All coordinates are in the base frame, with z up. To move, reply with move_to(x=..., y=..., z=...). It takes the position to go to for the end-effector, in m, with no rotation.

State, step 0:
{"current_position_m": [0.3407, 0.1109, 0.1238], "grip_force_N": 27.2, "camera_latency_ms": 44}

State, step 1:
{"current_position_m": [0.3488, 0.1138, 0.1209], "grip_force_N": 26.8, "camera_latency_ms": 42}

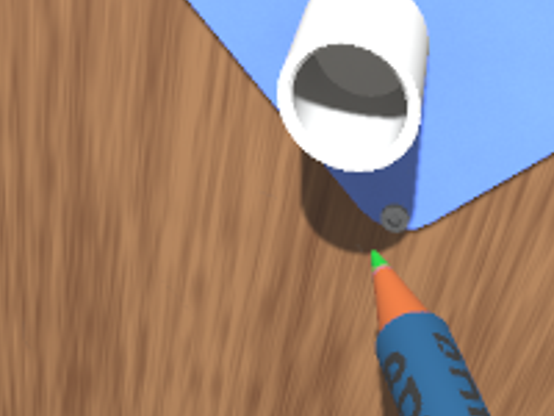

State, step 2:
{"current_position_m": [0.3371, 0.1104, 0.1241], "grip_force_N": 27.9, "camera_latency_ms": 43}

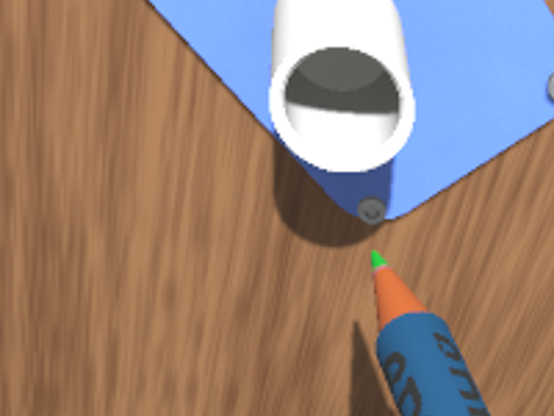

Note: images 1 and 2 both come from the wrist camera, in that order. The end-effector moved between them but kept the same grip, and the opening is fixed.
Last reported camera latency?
43 ms
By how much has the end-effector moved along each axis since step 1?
[-0.0117, -0.0034, 0.0032]
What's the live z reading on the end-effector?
0.1241 m
